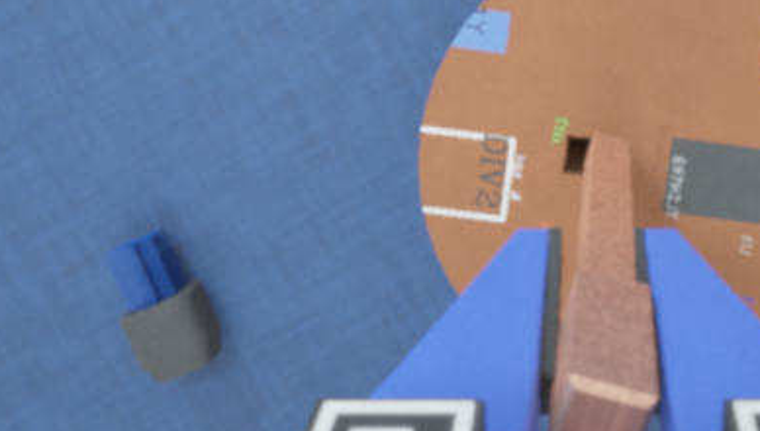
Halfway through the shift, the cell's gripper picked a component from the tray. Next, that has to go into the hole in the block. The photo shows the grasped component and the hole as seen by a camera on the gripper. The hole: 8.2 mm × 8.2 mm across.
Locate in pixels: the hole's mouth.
(584, 157)
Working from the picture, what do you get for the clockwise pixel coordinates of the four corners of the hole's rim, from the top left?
(568, 135), (605, 140), (600, 178), (563, 173)
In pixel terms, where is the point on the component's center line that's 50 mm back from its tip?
(604, 275)
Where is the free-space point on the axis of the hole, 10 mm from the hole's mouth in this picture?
(585, 168)
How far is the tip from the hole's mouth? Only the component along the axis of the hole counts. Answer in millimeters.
Unclear when looking along the axis: roughly 0 to 5 mm. A side view would help.
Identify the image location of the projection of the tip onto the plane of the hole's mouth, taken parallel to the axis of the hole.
(606, 149)
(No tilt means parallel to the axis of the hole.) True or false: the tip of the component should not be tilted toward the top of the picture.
True
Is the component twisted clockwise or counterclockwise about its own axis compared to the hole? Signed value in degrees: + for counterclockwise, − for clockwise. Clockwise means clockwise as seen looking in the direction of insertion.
-8
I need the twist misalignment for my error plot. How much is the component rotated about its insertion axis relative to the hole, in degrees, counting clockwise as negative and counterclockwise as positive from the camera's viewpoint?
-8°
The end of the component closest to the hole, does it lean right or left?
It leans right.
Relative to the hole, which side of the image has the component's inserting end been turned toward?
Right
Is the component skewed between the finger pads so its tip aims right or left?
Right
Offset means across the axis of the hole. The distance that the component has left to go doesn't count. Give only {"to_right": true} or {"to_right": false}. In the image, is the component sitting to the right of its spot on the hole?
{"to_right": true}
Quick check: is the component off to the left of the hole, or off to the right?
It's off to the right.
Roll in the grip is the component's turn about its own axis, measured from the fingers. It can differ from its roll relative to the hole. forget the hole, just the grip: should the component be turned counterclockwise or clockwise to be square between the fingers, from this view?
counterclockwise
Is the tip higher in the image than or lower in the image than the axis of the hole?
Higher
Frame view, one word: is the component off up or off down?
up
